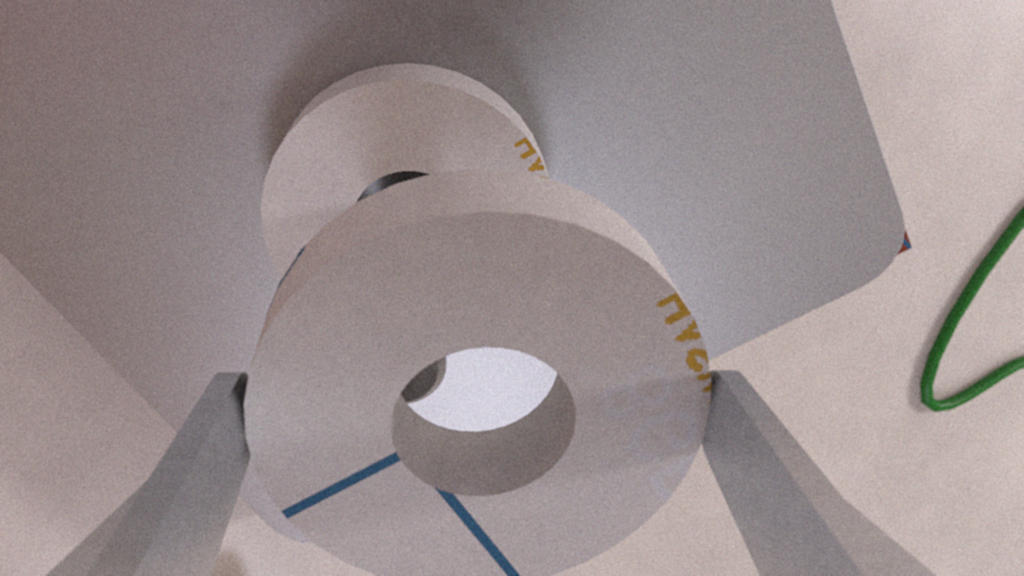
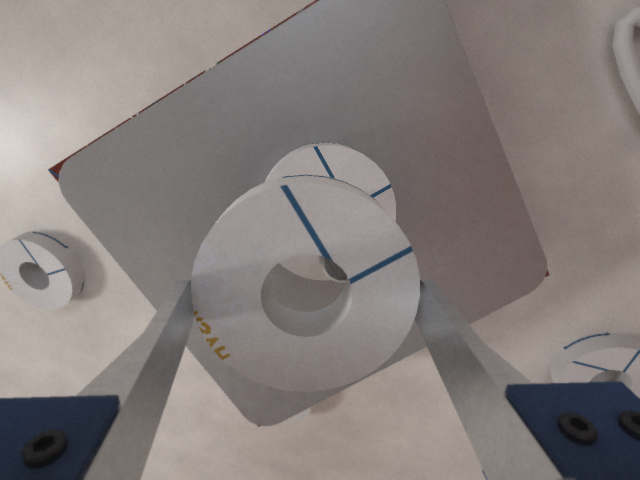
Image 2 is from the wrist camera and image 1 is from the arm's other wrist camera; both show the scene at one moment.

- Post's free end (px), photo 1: (397, 369)
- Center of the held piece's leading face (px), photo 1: (476, 365)
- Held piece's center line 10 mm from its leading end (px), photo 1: (483, 415)
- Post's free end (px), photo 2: (344, 262)
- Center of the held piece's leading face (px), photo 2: (306, 275)
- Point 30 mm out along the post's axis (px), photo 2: (365, 322)
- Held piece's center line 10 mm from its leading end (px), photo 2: (306, 293)
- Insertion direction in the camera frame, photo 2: [-0.08, -0.32, 0.94]
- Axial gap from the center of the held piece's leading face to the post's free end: 3 mm
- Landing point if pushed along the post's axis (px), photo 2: (305, 271)
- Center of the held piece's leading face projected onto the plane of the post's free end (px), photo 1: (476, 353)
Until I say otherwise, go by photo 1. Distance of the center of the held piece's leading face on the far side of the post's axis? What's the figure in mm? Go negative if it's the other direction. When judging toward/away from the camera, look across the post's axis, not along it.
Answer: -3
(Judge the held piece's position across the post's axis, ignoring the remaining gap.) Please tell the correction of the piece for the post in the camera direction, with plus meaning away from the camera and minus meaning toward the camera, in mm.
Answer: +3 mm
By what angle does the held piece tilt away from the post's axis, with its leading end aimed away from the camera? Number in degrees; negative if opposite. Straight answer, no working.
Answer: -0.4
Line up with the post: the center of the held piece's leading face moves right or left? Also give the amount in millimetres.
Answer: 10 mm left
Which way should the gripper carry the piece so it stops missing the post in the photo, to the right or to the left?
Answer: It should carry it to the left.
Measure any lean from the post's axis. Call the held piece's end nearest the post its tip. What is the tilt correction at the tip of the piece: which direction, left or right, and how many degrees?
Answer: Right, 2.1°
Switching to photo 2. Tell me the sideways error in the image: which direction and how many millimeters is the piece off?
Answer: Left, 10 mm
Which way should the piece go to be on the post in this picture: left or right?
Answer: right
